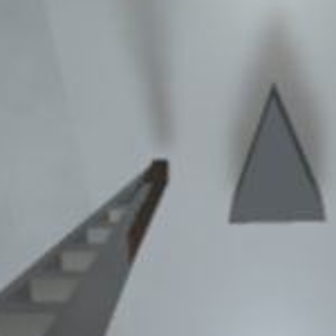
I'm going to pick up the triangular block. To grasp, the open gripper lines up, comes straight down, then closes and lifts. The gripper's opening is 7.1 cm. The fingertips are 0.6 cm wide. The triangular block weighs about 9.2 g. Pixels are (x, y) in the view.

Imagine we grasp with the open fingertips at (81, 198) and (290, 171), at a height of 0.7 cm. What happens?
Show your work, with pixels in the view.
Way in: a finger hits the triangular block at (307, 192).
Answer: A finger hits the triangular block on the way in.
